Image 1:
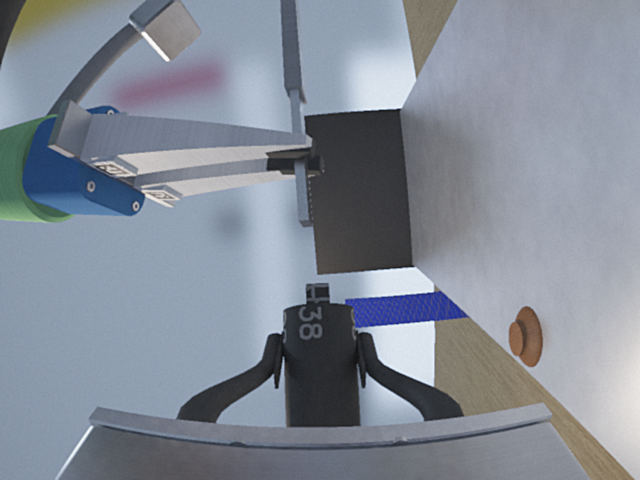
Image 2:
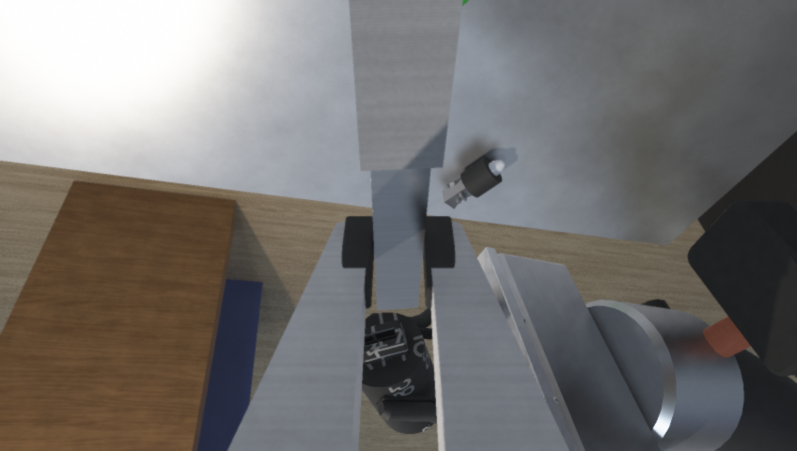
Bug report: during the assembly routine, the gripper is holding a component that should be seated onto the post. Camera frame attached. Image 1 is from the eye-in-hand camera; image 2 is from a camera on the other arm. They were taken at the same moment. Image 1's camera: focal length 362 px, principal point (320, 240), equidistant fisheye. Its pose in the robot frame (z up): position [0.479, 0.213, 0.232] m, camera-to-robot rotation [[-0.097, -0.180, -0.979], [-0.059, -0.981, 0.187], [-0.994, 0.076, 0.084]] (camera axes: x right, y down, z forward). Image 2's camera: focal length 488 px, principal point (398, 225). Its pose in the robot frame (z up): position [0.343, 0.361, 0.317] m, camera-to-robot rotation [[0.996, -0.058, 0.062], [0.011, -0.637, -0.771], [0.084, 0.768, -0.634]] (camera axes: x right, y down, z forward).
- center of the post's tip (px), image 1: (305, 223)
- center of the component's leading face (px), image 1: (317, 288)
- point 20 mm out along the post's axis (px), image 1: (310, 277)
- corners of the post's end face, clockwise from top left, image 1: (298, 220), (308, 219), (312, 226), (303, 227)
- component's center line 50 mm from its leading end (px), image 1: (323, 424)
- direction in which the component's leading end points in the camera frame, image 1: [-0.04, -0.92, 0.39]
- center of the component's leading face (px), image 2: (377, 336)
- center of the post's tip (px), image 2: (397, 303)
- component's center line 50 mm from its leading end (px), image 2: (406, 391)
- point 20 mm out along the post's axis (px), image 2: (396, 335)
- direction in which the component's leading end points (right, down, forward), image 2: [-0.20, -0.61, -0.77]
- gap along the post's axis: 23.8 mm
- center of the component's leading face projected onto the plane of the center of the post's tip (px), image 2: (375, 299)
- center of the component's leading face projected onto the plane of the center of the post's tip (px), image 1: (312, 226)
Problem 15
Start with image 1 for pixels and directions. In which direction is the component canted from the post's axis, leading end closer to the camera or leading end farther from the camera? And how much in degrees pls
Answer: farther, 12°
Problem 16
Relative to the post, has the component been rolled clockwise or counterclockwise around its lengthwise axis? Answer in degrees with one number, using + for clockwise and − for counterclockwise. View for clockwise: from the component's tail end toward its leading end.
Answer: 6
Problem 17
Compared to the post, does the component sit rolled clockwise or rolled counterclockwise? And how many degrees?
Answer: clockwise, 6°
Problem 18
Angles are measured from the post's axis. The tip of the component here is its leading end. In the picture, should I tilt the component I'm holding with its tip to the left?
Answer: Yes
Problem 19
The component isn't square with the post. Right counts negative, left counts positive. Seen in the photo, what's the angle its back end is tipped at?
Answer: 3°
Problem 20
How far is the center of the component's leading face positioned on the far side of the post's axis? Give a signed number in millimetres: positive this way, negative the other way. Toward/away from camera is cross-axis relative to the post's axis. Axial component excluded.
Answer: 5.6
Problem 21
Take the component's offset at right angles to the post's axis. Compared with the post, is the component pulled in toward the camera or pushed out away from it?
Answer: Pushed out
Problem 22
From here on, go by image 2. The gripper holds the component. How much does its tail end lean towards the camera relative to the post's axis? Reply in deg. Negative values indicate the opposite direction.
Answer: 1
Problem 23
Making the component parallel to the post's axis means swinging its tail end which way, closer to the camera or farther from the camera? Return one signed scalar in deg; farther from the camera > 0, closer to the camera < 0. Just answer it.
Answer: 1
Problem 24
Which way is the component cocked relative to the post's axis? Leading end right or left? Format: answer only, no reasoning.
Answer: left
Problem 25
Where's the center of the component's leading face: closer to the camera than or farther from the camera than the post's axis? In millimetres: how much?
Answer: farther, 1.4 mm
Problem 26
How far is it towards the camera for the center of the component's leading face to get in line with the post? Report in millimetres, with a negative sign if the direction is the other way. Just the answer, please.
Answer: 1.4
